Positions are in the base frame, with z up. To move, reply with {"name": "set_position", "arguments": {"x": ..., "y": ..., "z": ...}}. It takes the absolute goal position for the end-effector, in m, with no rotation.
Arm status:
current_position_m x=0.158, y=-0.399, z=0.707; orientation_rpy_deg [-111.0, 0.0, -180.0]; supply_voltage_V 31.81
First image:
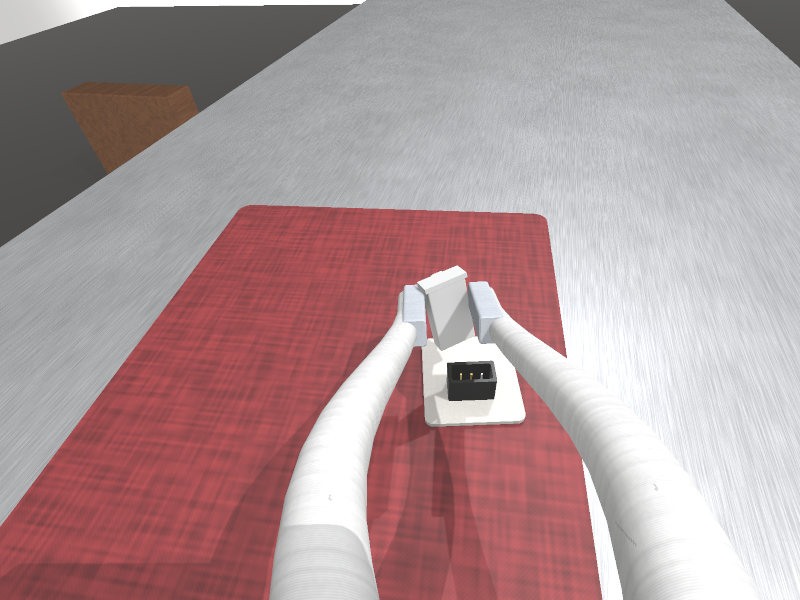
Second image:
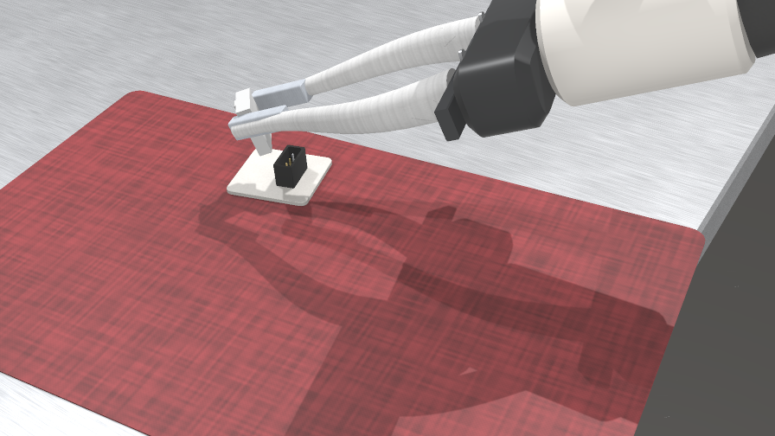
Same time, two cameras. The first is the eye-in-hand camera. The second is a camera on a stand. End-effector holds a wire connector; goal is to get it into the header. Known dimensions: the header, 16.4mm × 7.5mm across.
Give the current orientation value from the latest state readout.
[-111.0, 0.0, -180.0]
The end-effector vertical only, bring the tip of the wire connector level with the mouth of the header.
{"name": "set_position", "arguments": {"x": 0.158, "y": -0.399, "z": 0.697}}
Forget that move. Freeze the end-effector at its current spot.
{"name": "set_position", "arguments": {"x": 0.158, "y": -0.399, "z": 0.707}}
